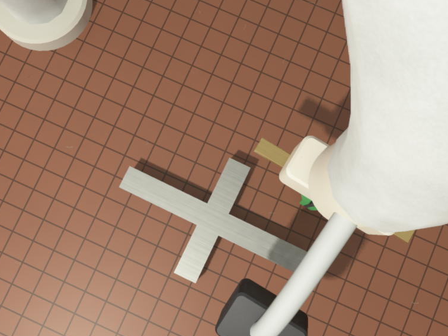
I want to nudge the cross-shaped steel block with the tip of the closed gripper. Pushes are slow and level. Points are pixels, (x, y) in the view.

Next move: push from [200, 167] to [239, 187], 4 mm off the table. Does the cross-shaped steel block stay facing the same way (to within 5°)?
No
